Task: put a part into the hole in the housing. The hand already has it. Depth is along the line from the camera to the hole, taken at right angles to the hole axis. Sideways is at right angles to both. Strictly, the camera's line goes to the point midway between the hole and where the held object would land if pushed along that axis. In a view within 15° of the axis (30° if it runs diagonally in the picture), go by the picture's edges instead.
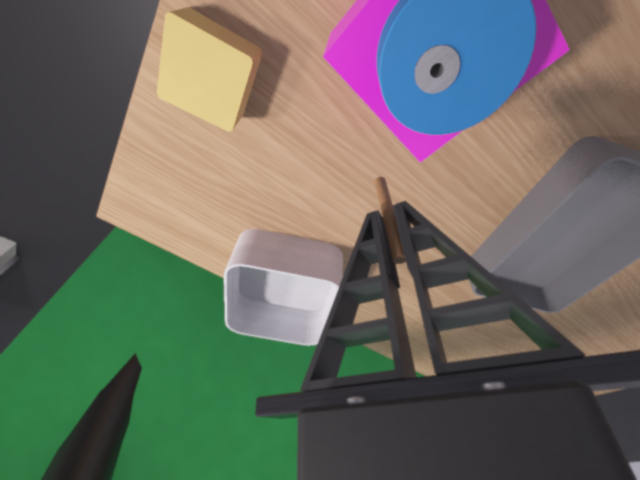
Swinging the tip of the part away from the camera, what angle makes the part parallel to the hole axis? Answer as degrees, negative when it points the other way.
10
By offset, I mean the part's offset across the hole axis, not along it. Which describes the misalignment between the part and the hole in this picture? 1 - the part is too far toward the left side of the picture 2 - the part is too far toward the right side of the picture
1
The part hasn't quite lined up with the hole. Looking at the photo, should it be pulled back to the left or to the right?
It should be pulled back to the right.
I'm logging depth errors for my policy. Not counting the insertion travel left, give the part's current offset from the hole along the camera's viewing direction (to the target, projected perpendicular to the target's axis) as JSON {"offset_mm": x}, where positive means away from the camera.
{"offset_mm": 21.5}
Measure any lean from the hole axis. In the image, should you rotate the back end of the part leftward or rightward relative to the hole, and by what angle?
Leftward, 2°
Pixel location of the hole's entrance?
x=436, y=70
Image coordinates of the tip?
x=379, y=181
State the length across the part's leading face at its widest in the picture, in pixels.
12 px
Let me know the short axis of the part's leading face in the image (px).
9 px
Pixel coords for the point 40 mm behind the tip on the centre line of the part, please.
x=398, y=249
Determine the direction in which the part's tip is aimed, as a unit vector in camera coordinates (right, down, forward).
[-0.05, -0.77, 0.63]
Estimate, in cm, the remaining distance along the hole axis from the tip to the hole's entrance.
3.78 cm
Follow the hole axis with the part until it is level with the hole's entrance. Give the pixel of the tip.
x=375, y=145
